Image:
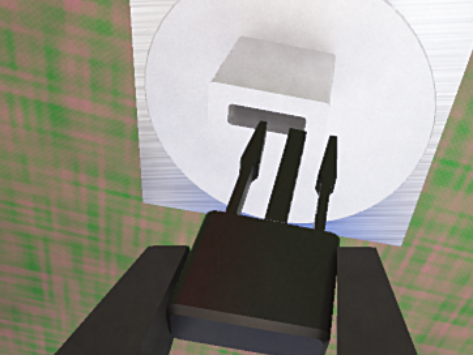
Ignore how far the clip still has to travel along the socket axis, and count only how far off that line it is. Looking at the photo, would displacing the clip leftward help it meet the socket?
Yes
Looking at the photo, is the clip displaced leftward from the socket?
No
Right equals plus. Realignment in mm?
-8.4 mm
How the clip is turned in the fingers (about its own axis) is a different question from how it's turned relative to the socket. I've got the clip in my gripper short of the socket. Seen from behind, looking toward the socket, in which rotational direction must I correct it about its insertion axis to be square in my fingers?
Counter-clockwise
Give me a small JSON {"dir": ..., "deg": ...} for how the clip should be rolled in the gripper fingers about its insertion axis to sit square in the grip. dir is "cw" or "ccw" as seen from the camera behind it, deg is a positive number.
{"dir": "ccw", "deg": 10}
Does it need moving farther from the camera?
Yes.
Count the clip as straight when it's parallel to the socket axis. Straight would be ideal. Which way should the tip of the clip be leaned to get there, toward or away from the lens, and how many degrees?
Away from the lens, 5°
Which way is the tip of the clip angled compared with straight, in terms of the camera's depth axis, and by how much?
Toward the camera, 5°
